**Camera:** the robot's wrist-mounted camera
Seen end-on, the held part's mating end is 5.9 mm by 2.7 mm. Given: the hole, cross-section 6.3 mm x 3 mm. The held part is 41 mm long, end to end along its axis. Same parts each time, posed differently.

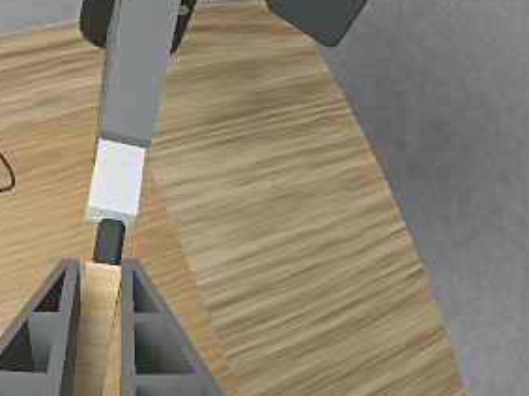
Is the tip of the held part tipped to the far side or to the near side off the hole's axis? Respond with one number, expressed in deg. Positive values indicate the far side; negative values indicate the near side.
0
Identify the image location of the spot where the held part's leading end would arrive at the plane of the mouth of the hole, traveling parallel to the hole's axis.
[114, 209]

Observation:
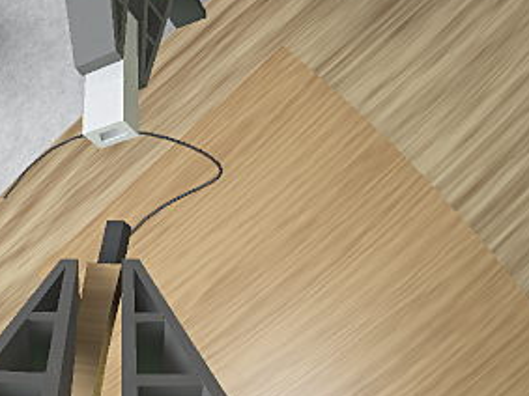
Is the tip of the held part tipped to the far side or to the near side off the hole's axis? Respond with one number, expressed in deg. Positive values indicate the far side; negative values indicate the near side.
4
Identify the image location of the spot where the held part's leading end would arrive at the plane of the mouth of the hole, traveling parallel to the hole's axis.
[118, 143]

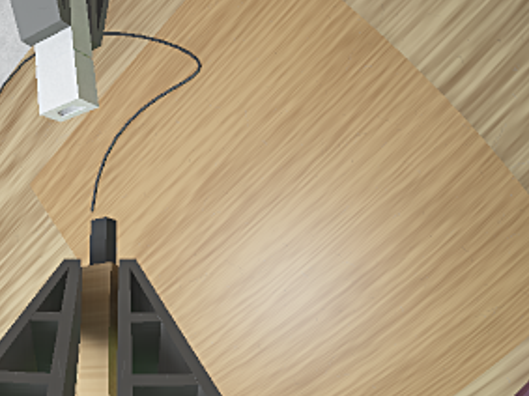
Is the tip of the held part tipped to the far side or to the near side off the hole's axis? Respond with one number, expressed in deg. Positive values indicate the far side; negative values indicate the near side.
14
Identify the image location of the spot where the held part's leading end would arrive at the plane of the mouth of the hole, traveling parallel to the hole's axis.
[89, 116]

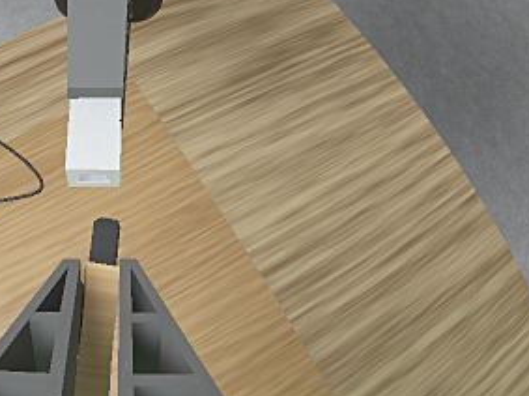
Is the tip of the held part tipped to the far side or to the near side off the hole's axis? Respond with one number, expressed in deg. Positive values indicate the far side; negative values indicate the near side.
0
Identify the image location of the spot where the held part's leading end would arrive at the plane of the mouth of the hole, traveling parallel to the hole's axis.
[108, 196]

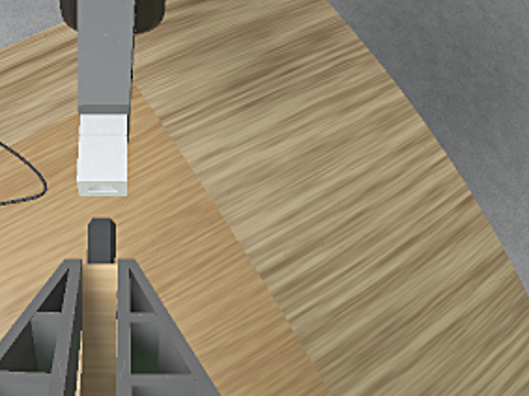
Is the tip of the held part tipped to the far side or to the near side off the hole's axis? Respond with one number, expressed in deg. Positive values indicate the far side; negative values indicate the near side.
0
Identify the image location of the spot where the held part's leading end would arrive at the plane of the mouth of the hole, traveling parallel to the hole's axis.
[102, 189]

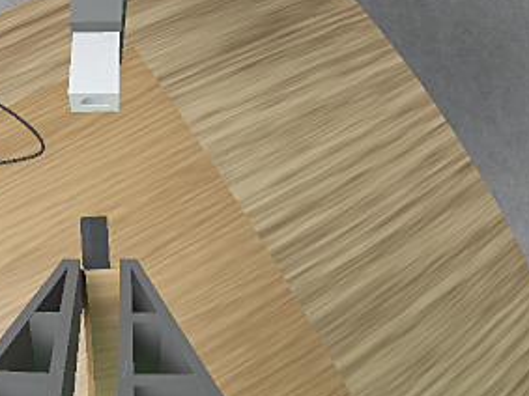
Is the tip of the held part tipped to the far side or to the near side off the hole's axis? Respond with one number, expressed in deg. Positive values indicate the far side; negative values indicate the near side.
-20
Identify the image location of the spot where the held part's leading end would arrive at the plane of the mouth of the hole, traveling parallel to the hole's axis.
[99, 110]

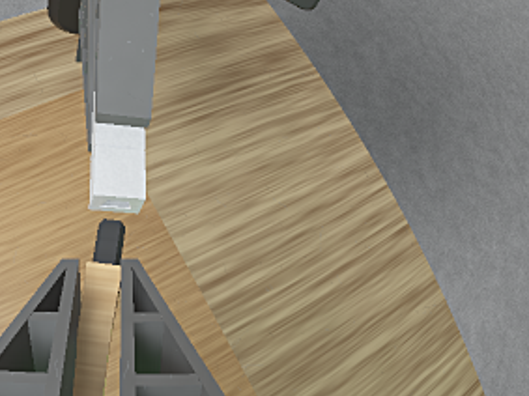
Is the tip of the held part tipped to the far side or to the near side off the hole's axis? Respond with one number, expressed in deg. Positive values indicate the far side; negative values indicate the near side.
3
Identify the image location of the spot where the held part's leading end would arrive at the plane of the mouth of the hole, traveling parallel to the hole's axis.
[112, 212]

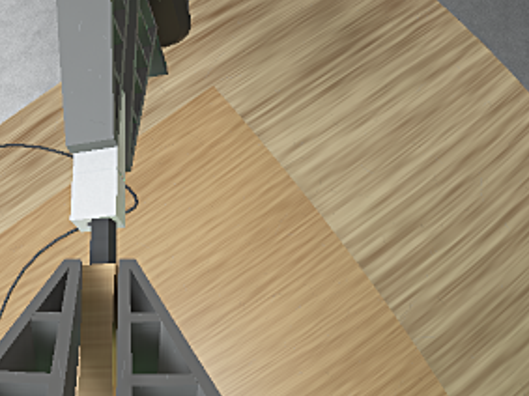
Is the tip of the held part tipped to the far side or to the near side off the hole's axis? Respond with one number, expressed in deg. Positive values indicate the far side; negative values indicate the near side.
0
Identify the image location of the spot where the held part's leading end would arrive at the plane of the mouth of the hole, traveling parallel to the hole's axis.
[102, 211]
